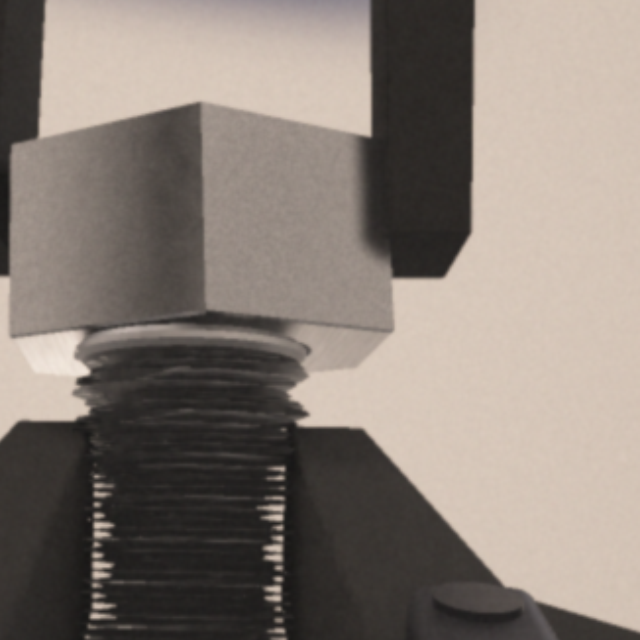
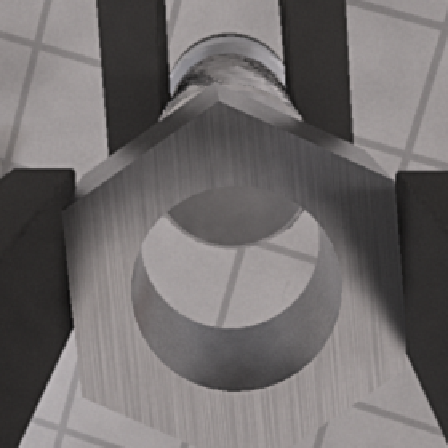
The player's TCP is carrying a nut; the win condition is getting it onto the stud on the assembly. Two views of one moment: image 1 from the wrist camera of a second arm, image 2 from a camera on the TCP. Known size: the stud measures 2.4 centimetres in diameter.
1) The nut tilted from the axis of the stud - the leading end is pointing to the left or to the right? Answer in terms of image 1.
right
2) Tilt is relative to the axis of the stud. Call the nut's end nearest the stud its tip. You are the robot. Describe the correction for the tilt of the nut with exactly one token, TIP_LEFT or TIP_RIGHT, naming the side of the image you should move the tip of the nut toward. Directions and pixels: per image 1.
TIP_LEFT
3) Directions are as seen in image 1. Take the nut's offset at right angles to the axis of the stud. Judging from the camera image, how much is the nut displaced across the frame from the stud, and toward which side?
1 mm toward the right
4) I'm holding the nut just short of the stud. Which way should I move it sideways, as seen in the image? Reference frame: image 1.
Left.
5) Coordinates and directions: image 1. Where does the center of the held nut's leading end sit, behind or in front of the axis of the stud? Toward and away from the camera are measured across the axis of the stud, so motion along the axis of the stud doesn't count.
behind
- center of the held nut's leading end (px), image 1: (198, 354)
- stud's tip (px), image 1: (190, 345)
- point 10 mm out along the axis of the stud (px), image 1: (191, 249)
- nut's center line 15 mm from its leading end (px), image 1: (195, 222)
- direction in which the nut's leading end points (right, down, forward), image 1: [0.01, 0.98, -0.22]
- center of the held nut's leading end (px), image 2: (230, 241)
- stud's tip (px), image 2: (231, 168)
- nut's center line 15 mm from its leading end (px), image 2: (234, 275)
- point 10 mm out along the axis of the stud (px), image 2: (232, 183)
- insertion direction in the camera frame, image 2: [0.03, -0.09, 1.00]
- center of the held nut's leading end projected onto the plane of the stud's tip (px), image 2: (230, 240)
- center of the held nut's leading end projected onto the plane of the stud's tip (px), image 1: (198, 361)
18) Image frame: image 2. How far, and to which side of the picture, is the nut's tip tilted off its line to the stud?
2° to the left
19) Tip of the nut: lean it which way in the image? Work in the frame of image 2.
Right
